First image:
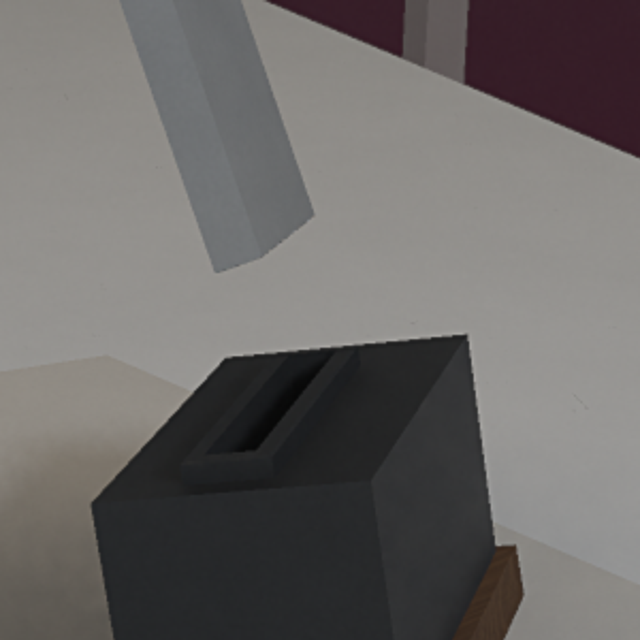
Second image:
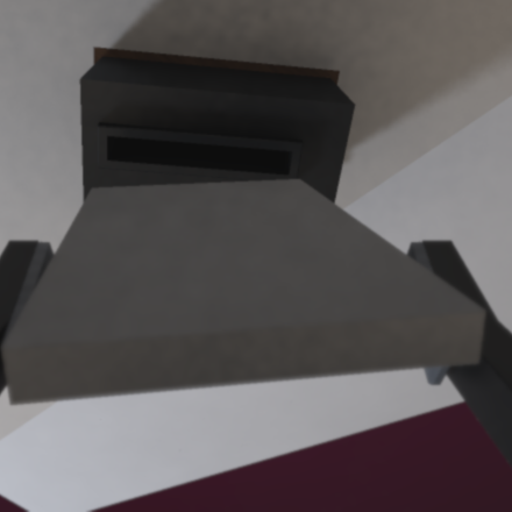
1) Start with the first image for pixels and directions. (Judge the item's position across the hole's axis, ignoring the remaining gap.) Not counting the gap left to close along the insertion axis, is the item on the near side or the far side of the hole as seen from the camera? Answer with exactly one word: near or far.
near

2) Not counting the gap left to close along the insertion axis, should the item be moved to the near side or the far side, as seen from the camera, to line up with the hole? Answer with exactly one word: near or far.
far

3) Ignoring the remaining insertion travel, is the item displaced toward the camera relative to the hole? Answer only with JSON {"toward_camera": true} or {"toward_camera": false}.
{"toward_camera": true}

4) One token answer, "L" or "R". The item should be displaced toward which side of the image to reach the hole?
L

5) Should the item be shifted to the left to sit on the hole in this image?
Yes

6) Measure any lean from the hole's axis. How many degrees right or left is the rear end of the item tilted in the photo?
11° left.

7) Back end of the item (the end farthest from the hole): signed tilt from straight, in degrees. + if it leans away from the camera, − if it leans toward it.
7°

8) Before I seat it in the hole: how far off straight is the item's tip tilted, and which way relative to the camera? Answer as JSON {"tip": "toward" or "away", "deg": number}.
{"tip": "toward", "deg": 7}
